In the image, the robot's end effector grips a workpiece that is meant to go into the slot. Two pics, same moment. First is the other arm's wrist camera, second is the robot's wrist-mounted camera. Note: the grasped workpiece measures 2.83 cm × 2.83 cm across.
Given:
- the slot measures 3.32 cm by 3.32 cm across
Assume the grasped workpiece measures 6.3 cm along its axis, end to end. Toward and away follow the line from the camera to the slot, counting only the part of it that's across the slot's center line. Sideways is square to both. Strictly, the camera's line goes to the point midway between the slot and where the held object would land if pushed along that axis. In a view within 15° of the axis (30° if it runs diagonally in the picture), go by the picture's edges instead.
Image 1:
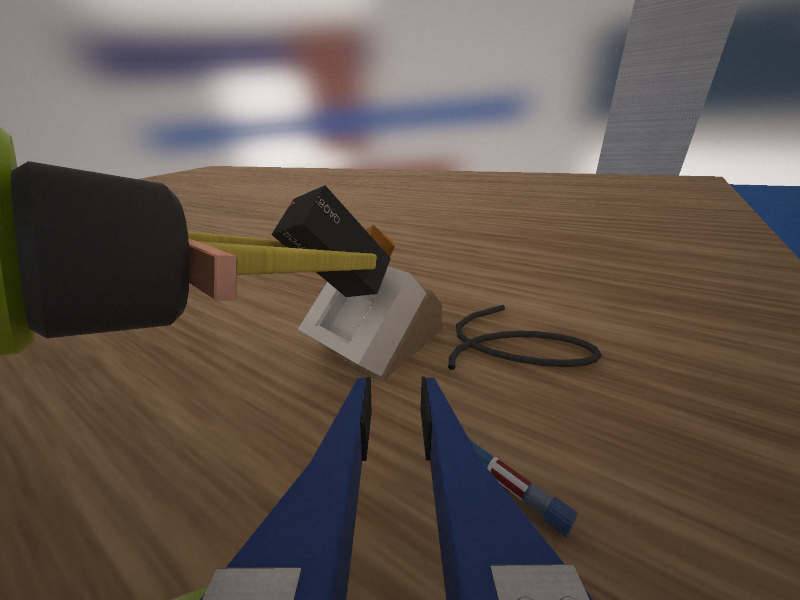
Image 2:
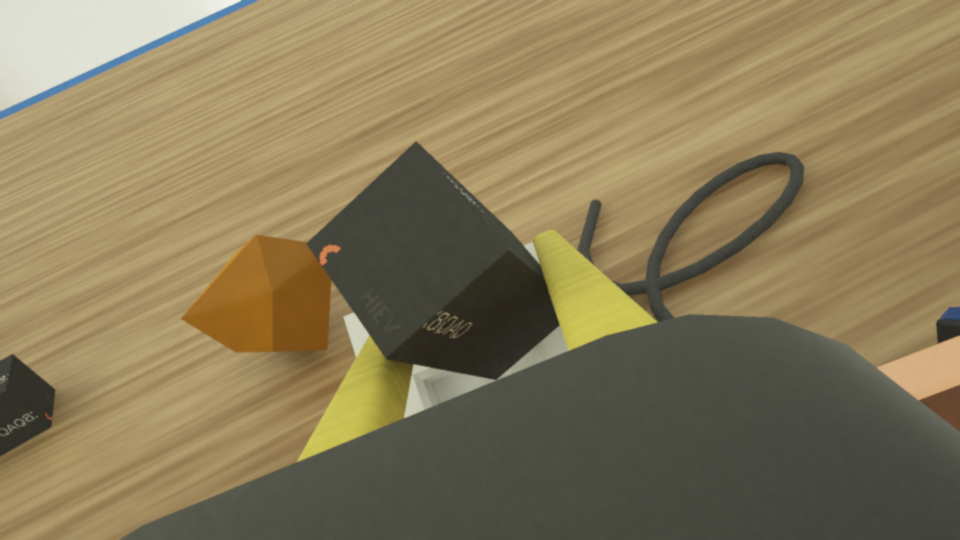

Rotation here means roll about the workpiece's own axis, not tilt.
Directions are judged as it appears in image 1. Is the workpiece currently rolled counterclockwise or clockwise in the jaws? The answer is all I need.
Counterclockwise

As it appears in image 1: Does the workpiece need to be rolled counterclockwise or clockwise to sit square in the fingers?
Clockwise

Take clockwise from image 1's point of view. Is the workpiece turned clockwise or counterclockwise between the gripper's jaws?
Counterclockwise

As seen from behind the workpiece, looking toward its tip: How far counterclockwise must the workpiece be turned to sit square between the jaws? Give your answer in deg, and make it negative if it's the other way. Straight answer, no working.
-17
